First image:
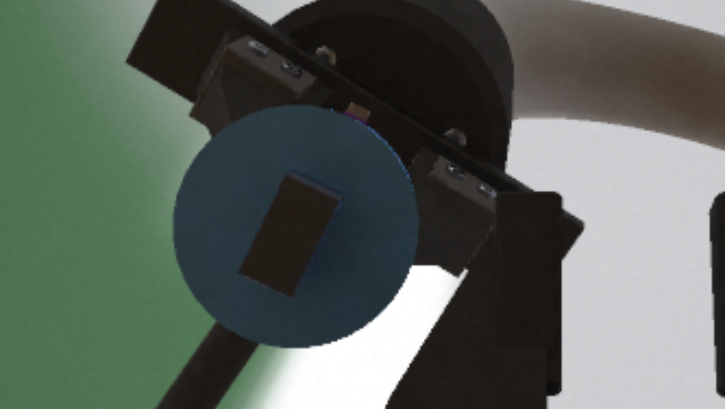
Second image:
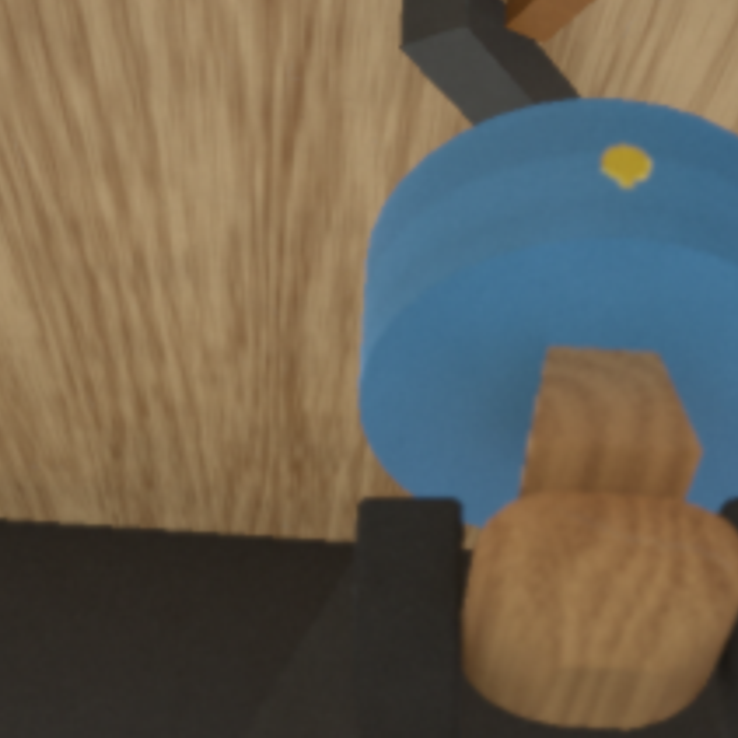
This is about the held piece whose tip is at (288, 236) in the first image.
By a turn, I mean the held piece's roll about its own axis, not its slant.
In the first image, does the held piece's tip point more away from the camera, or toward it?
toward

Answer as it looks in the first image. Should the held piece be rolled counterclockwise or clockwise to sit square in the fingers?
clockwise
